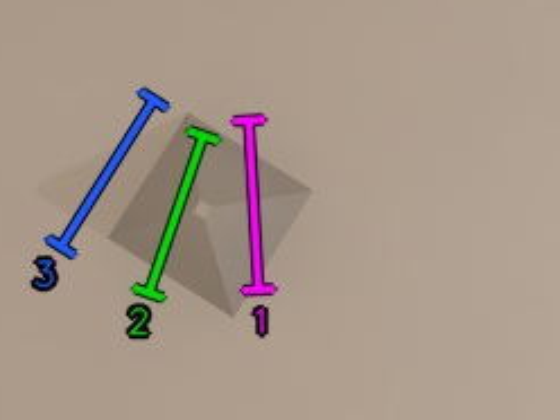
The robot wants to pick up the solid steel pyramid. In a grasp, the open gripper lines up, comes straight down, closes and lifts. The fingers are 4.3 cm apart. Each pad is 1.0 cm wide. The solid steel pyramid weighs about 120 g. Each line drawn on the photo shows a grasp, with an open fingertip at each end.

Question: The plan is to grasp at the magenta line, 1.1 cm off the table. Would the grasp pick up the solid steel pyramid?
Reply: No
